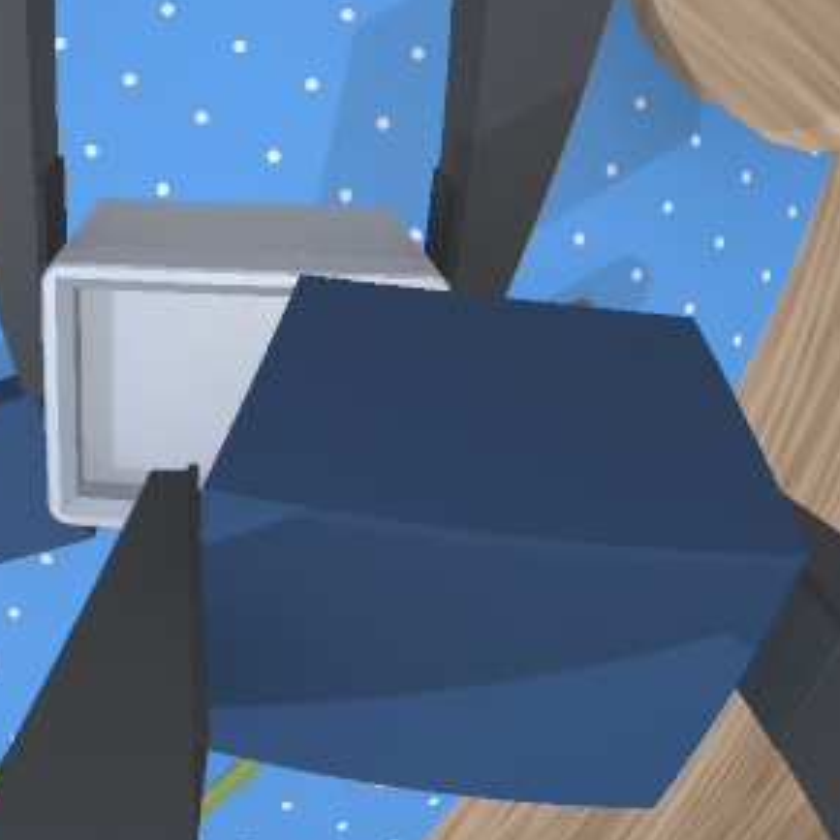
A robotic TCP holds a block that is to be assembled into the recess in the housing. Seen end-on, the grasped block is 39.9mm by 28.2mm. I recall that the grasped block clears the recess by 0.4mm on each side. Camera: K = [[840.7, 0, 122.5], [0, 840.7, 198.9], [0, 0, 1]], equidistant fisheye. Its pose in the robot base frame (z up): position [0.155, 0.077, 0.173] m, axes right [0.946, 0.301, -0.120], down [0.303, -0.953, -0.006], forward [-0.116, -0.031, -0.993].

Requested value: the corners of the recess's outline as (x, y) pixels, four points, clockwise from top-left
[70, 292], [422, 305], [391, 517], [74, 504]

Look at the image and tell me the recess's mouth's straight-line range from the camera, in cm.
10.2 cm

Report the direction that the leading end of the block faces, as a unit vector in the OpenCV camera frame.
[0.36, -0.30, 0.88]

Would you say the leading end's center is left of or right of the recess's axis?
right

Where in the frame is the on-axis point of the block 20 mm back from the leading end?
[476, 544]

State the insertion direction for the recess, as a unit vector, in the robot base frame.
[-0.06, 0.21, -0.98]

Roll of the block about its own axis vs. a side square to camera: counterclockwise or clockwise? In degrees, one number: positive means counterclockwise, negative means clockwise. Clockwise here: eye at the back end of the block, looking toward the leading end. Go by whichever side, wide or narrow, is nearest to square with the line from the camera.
-11

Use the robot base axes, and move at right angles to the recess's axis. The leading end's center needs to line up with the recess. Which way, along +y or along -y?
-y

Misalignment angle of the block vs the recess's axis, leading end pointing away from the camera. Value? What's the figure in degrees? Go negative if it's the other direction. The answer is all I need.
-1

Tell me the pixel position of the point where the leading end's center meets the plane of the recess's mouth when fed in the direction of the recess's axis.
[447, 364]

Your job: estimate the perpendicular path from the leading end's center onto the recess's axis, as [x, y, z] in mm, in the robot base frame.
[-21.5, -13.3, -1.7]

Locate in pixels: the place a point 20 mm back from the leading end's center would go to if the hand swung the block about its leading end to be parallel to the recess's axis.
[536, 526]

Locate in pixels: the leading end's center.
[478, 418]

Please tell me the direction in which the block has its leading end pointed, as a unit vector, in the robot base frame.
[0.14, 0.37, -0.92]

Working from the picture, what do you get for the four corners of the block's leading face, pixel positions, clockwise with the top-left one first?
[306, 277], [686, 319], [617, 536], [286, 494]

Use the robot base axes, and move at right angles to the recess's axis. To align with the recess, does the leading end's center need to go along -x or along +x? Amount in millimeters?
22 mm -x

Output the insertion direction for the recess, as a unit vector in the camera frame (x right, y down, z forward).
[0.13, -0.21, 0.97]

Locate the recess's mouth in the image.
[240, 414]

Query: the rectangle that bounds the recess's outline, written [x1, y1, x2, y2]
[70, 292, 422, 517]

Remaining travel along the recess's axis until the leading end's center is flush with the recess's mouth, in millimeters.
14 mm

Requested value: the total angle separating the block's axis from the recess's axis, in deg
15
